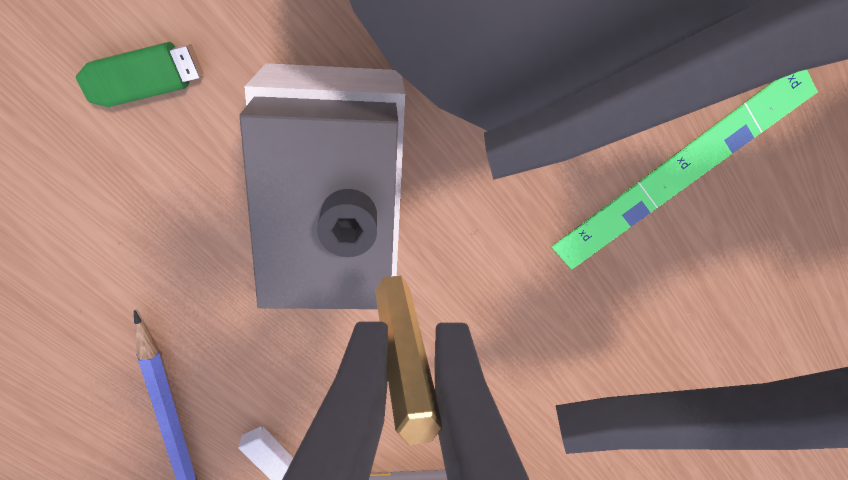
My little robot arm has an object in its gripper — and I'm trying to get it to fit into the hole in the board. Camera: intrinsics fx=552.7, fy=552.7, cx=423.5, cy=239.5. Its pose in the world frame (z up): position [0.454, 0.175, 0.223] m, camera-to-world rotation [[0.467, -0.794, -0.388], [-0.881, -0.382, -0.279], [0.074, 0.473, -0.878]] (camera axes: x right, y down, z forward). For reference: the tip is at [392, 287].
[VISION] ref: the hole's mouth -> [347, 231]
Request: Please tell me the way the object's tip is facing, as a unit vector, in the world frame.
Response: [-0.04, 0.08, -1.00]

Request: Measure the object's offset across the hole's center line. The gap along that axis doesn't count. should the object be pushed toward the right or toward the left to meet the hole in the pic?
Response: toward the left

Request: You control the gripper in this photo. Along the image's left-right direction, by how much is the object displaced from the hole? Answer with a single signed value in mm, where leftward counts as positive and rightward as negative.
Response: -12.8 mm

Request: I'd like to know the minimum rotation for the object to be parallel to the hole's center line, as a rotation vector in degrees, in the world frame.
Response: [-4, -2, 0]

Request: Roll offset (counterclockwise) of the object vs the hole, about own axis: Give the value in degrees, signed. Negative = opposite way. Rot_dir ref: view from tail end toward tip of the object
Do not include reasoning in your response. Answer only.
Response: 3
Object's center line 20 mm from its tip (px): [401, 336]
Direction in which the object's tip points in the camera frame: [-0.16, -0.47, 0.87]
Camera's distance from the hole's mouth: 16.8 cm
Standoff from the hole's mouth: 0.0307 m
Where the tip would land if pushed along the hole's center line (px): [389, 232]
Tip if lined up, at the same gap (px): [341, 287]
